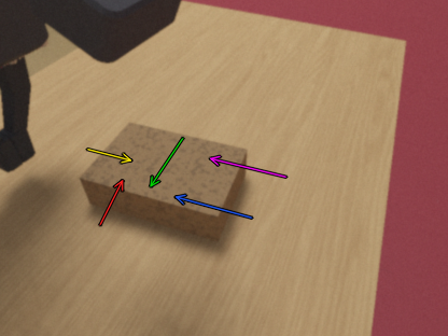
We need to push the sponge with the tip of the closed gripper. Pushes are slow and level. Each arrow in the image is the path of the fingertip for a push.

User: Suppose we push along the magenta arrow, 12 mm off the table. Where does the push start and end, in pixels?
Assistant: From (286, 176) to (210, 158)

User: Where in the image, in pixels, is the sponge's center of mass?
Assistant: (169, 176)

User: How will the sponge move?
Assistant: It slides, and turns counterclockwise by about 15° (seen from above).
